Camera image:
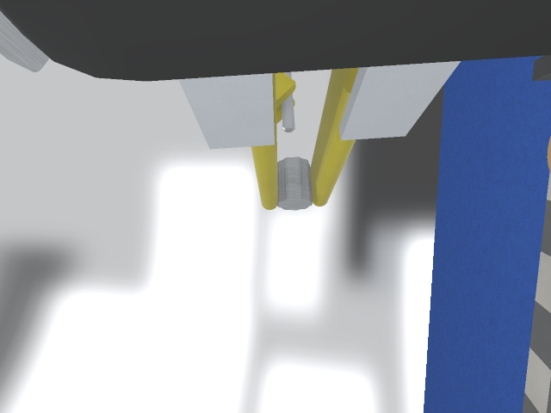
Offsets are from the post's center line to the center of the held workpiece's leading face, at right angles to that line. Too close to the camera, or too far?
Too far.
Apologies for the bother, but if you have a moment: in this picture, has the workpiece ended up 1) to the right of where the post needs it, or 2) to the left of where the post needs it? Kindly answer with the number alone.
1
